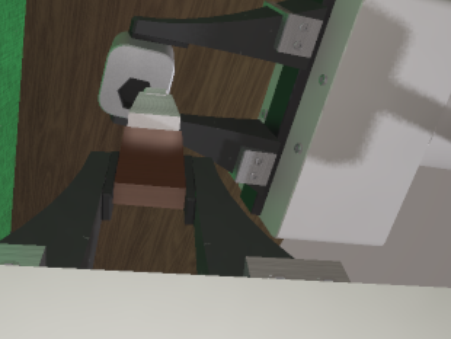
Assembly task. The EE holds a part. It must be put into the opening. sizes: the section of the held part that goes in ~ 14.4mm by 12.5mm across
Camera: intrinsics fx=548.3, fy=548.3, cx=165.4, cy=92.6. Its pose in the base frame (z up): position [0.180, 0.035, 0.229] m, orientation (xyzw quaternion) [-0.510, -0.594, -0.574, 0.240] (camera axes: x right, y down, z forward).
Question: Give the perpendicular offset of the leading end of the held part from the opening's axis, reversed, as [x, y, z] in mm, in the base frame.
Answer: [5.8, -2.3, -6.0]
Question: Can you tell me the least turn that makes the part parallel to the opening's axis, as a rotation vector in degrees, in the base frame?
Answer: [0, 0, 0]
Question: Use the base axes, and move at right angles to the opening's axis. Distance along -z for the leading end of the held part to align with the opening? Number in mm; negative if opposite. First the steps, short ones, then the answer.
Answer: Move right ≈ -7.6 mm, along [-0.25, 0.34, 0.90]
Move to the far side ≈ 4.0 mm, along [0.97, 0.09, 0.24]
z: -7.6 × 0.9 + 4.0 × 0.24 = -5.9 mm
Answer: +5.9
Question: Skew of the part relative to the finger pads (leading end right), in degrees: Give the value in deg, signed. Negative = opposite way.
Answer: 0
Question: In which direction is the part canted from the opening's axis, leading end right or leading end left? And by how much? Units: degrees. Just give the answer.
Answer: 0°
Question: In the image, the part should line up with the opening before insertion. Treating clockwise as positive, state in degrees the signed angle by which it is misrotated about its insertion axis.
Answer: -9°
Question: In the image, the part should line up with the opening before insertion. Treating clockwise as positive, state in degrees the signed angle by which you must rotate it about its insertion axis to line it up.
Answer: +9°
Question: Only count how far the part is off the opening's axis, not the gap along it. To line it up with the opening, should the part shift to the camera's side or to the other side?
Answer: the other side
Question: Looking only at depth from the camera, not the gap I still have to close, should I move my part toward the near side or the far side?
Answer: Toward the far side.
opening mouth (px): [135, 95]
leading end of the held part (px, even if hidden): [154, 100]
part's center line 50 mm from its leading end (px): [151, 157]
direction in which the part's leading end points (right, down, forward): [0.00, -0.32, 0.95]
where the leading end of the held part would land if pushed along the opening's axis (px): [155, 87]
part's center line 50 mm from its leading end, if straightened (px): [151, 157]
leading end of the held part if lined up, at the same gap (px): [133, 108]
